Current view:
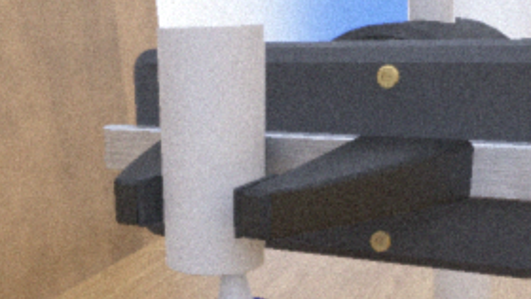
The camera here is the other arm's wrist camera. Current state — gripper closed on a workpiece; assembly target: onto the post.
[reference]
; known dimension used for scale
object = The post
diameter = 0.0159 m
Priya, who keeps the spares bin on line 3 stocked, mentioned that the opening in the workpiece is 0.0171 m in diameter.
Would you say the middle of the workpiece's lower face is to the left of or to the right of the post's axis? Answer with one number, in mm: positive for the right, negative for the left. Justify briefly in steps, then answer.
Lower end at (215, 262), post at (232, 267)
Gap along the axis ≈ 1.3 mm
Pushed straight on, it lands at (215, 268)
Its miss has a component of 16.5 px to the left
Scale that way ≈ 4.9 px/mm
Offset = 16.5 / 4.9 = 3.4 mm
So: -3.4
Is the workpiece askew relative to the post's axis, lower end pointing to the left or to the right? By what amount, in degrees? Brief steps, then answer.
Lower end at (215, 262)
30 mm back along its center line: (211, 112)
If it were straight, that would be at (200, 112)
The difference has a component of 11.7 px to the right
At about 5.18 px/mm, that's 11.7 / 5.18 = 2.3 mm
Its top leans asin(2.3 / 30) = 4° that way, so its lower end points to the left
So: left, 4 degrees
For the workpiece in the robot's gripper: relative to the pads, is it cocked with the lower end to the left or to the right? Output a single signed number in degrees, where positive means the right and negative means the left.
0
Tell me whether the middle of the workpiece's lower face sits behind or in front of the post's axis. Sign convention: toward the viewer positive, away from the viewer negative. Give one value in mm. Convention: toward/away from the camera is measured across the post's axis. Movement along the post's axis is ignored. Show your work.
Lower end at (215, 262), post at (232, 267)
Gap along the axis ≈ 1.3 mm
Pushed straight on, it lands at (215, 268)
Its miss has a component of 0.2 px away from the viewer
Scale that way ≈ 1.16 px/mm
Offset = 0.2 / 1.16 = 0.2 mm
So: -0.2
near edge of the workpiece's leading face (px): (215, 276)
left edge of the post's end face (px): (220, 268)
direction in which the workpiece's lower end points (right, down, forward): [0.03, 0.94, 0.33]
